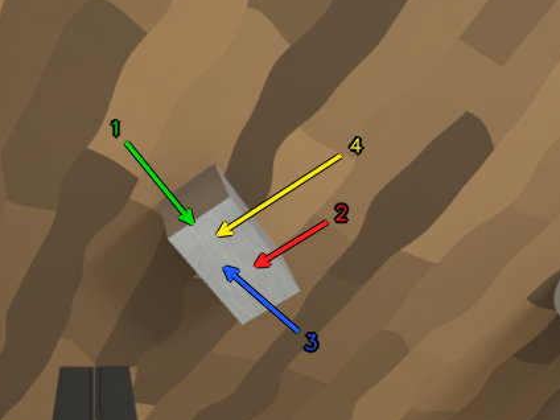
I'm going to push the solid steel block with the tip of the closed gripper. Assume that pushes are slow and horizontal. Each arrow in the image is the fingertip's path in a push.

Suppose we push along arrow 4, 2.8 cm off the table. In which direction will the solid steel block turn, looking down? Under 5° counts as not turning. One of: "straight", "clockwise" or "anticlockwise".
anticlockwise
